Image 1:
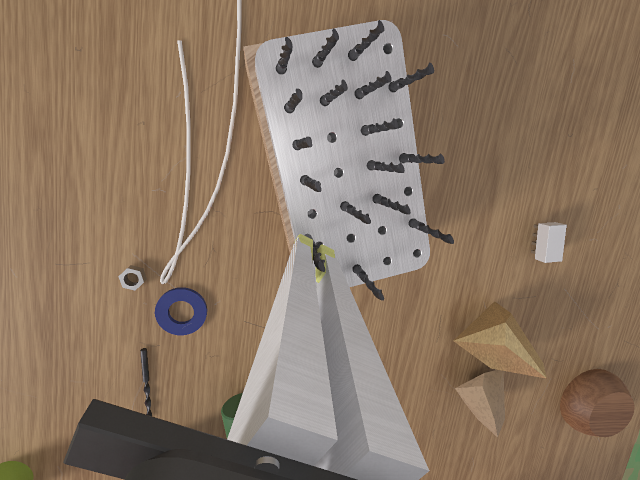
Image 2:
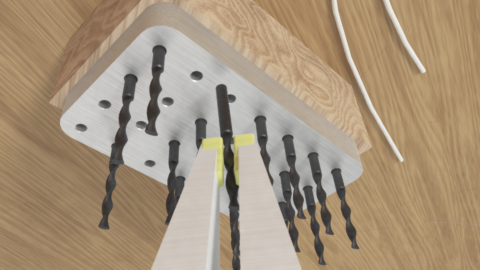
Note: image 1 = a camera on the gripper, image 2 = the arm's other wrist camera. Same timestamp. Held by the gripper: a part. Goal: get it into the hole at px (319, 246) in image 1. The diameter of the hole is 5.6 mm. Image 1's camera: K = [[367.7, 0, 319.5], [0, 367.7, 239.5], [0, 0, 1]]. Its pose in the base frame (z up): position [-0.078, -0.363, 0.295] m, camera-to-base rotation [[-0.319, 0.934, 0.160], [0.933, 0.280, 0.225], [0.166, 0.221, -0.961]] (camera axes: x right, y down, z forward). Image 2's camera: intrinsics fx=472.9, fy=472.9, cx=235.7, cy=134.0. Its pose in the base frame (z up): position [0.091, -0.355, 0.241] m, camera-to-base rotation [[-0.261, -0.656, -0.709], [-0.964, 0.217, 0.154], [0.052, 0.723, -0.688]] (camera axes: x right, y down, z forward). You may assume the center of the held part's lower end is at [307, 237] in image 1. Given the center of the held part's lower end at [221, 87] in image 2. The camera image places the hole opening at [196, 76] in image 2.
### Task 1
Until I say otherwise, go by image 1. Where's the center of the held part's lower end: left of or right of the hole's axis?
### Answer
Left
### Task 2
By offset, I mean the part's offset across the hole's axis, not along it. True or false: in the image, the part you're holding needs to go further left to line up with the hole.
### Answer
False
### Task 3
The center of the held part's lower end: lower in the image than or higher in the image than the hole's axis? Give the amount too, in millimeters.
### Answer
Higher, 7.2 mm
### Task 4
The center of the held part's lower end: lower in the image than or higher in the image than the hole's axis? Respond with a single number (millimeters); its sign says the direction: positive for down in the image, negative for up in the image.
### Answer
-7.2
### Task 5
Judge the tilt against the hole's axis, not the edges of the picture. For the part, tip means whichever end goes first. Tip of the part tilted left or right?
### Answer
Right
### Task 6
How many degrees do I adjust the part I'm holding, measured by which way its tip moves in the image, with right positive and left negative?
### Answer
-2°
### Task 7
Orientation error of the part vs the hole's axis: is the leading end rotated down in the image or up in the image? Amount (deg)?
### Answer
Down, 1°
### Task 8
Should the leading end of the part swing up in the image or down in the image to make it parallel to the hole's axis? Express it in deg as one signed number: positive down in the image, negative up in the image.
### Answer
-1
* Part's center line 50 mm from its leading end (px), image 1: [317, 258]
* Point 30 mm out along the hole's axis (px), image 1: [328, 259]
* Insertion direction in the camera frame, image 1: [-0.17, -0.22, 0.96]
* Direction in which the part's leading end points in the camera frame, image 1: [-0.13, -0.20, 0.97]
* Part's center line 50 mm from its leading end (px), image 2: [231, 175]
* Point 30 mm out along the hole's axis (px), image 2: [196, 123]
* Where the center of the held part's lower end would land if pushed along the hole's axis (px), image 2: [220, 77]
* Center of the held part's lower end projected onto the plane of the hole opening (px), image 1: [306, 235]
